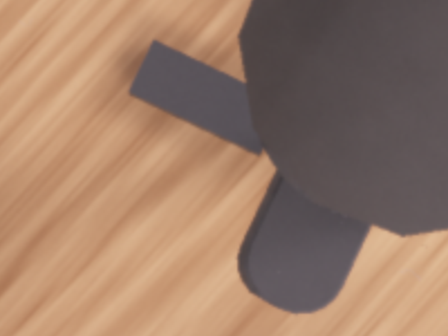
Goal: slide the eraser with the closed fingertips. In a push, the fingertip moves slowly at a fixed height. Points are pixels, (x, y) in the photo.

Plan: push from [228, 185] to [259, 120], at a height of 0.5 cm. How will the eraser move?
It slides, and turns counterclockwise by about 25° (seen from above).
